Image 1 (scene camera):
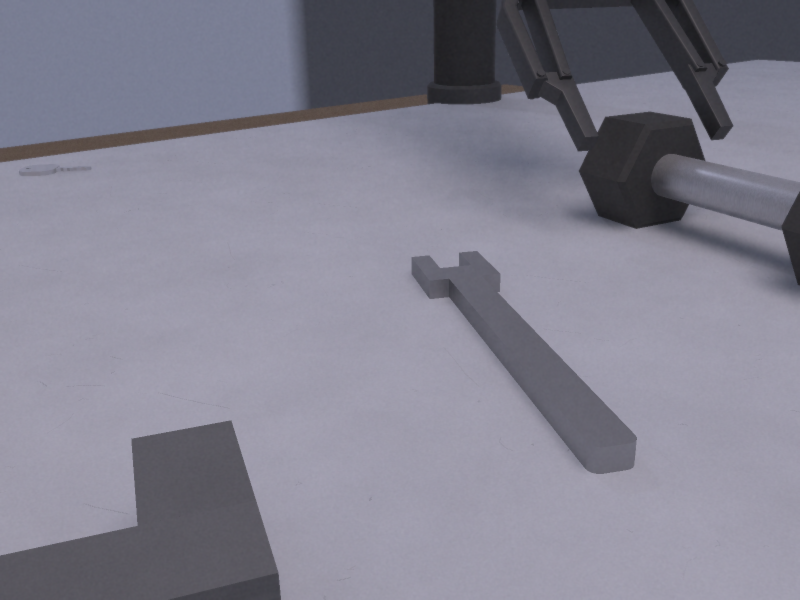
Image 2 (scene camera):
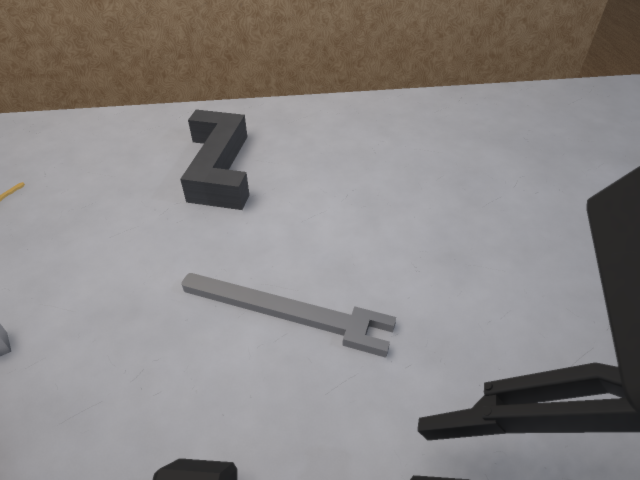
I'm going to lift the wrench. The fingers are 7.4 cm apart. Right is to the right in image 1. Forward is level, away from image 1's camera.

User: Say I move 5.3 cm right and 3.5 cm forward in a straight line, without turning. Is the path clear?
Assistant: No
